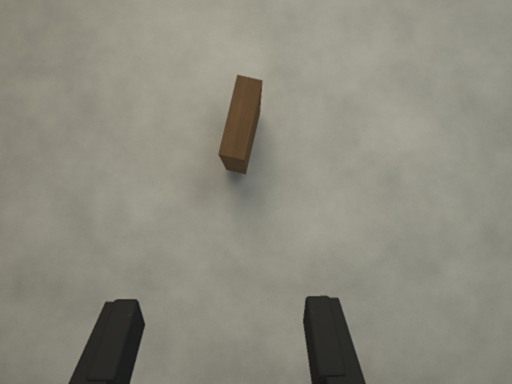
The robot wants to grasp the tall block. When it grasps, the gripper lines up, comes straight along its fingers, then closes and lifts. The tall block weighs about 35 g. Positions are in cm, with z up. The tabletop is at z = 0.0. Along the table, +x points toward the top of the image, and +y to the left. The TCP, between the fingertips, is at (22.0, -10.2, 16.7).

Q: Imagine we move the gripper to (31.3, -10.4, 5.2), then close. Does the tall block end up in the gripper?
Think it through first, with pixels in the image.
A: Open fingertips: (200, 126) and (281, 125)
Their height above the table: 5.2 cm
Way in: clear.
The fingers overlap it by 2.8 cm from their tips.
Width at the pads: 2.1 cm
Once gripped, the pads press on it head-on.
Weight: about 35 g
Center of mass: (242, 130)
The pads can hold that.
Answer: Yes.

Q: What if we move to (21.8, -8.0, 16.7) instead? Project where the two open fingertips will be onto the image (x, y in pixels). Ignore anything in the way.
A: (76, 316) and (238, 313)

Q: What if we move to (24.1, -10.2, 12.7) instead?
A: (170, 241) and (290, 240)
